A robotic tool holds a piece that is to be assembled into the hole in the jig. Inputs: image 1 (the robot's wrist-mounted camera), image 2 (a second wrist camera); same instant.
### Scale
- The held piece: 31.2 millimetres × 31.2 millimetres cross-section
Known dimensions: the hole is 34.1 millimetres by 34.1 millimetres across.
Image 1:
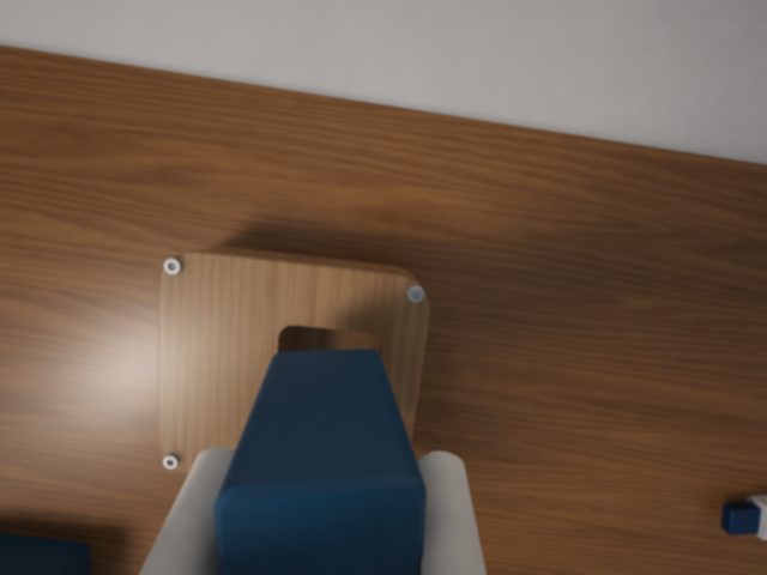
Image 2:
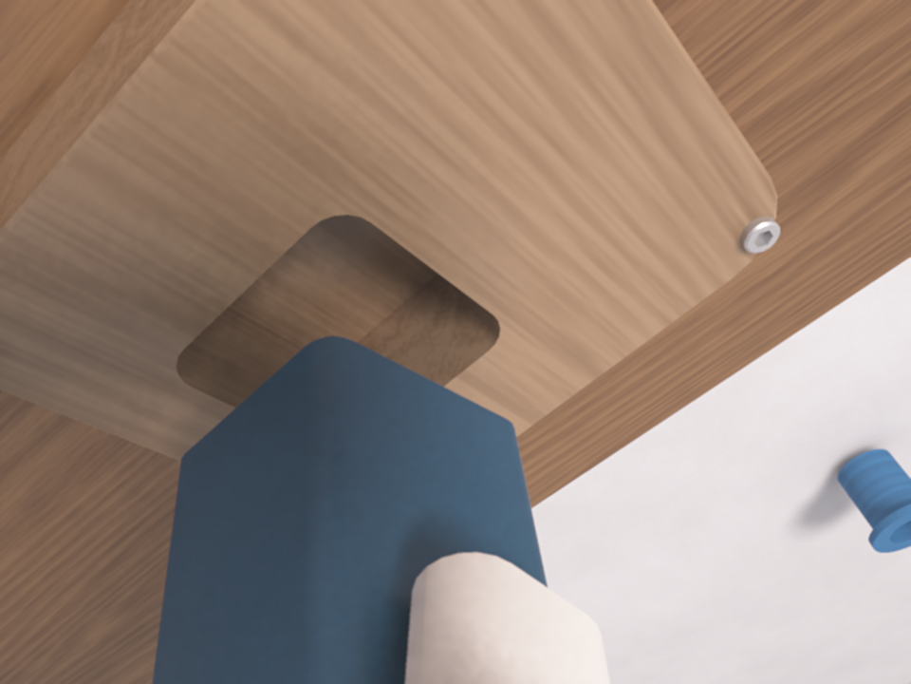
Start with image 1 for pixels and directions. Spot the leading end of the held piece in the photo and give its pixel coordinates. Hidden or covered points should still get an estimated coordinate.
(327, 398)

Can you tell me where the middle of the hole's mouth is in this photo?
(327, 378)

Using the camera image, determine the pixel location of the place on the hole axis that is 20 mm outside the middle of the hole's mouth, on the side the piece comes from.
(316, 407)

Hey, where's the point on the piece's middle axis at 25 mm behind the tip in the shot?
(326, 451)

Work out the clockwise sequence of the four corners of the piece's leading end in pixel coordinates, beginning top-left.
(275, 354), (376, 351), (375, 439), (279, 445)

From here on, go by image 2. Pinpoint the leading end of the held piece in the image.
(350, 440)

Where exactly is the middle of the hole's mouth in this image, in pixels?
(345, 350)

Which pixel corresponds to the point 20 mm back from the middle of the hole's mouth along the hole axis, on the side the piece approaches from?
(369, 465)

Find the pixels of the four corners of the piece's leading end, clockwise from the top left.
(184, 457), (328, 329), (511, 422), (366, 520)

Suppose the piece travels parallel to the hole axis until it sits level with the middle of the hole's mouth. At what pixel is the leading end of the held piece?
(334, 360)

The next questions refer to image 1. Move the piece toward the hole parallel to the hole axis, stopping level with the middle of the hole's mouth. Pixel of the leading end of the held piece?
(333, 378)

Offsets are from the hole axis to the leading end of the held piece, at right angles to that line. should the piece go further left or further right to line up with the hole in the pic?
further left

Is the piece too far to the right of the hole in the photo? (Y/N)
Y

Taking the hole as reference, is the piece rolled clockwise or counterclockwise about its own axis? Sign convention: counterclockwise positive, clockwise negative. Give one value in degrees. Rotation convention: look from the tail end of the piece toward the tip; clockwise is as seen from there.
6

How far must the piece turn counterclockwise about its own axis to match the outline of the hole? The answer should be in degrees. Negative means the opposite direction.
-6

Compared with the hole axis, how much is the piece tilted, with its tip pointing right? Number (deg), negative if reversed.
-8

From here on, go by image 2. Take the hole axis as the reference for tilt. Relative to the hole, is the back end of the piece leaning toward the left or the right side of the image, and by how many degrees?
Toward the left side, 7 degrees

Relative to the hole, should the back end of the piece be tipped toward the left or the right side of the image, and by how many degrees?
Toward the right side, 7 degrees
